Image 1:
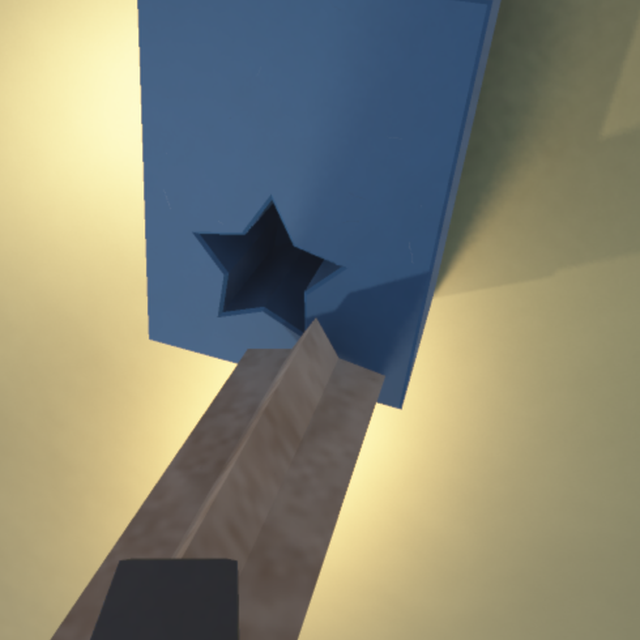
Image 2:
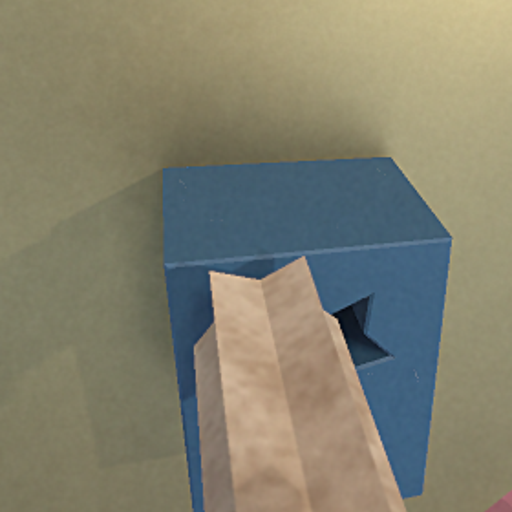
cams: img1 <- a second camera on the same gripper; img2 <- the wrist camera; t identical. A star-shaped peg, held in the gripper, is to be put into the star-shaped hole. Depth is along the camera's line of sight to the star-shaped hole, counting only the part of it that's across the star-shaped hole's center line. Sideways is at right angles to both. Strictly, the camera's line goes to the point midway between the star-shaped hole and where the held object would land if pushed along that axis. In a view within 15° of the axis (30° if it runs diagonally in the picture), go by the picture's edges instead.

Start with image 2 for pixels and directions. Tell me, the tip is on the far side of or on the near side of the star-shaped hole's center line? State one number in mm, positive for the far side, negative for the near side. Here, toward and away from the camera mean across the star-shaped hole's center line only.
-22.2

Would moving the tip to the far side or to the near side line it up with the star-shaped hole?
Far side

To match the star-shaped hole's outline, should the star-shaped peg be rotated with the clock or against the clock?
with

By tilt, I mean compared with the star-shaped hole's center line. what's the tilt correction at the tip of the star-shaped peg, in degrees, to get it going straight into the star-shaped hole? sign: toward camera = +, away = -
-2°
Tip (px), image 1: [313, 380]
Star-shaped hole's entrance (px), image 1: [265, 272]
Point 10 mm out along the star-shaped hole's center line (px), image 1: [249, 294]
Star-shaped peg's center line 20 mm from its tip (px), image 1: [285, 438]
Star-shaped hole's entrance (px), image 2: [327, 349]
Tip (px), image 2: [265, 314]
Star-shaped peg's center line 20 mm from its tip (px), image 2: [278, 375]
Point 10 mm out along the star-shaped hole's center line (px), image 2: [336, 375]
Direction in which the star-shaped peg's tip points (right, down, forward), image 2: [-0.31, -0.50, 0.81]
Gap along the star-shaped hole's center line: 8.9 mm
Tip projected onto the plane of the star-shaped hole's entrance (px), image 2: [260, 292]
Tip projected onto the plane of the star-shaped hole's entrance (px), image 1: [324, 358]

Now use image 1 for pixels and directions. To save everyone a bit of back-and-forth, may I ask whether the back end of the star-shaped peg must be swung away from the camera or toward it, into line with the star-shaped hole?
Away

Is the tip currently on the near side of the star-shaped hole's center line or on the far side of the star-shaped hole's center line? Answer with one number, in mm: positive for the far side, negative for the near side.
12.4

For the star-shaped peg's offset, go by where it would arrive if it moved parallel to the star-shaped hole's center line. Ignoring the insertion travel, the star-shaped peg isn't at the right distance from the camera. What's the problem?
It's too far from the camera.
